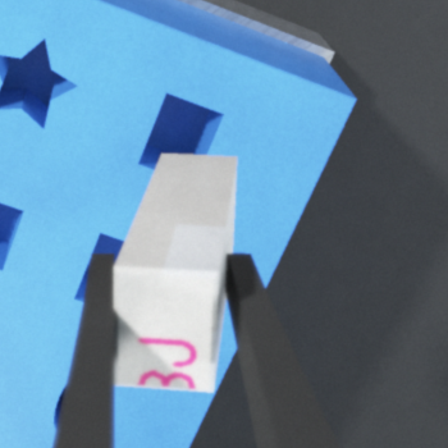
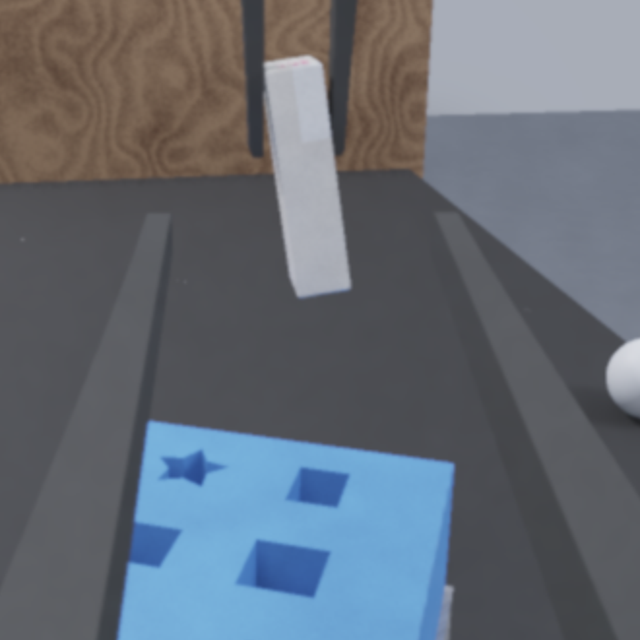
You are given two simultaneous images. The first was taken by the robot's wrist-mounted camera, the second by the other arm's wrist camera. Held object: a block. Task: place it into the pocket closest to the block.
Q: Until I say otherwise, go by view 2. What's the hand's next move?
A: Tilt the block's back end 9 degrees right, pivoting on its tip. Twist it 21 degrees clockwise, as seen from its back end. Move the block 1 mm right and 5 mm towards the camera. Then push it straight in.
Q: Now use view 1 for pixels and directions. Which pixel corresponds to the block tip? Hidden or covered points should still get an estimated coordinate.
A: [198, 200]
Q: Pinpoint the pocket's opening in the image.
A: [180, 139]
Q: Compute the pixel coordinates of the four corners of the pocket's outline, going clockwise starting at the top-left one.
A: [166, 92], [224, 114], [194, 184], [138, 164]
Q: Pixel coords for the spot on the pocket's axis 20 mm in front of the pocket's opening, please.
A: [186, 169]
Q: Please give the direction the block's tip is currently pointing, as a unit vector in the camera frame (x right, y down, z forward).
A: [0.14, -0.39, 0.91]
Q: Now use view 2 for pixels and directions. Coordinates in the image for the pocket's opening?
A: [318, 486]
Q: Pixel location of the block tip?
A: [319, 284]
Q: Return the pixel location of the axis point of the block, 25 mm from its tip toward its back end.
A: [306, 184]
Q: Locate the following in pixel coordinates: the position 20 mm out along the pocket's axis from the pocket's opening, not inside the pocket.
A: [320, 416]
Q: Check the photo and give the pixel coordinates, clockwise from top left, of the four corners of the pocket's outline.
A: [300, 466], [350, 473], [337, 508], [284, 500]
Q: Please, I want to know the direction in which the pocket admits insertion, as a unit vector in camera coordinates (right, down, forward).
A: [-0.01, 0.94, 0.33]
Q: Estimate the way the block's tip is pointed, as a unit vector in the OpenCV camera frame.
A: [0.15, 0.95, 0.29]
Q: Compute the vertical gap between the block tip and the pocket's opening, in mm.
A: 53
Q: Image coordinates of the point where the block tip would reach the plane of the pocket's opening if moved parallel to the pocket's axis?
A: [314, 475]
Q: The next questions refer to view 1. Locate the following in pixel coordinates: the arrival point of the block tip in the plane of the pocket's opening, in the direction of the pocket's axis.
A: [180, 114]
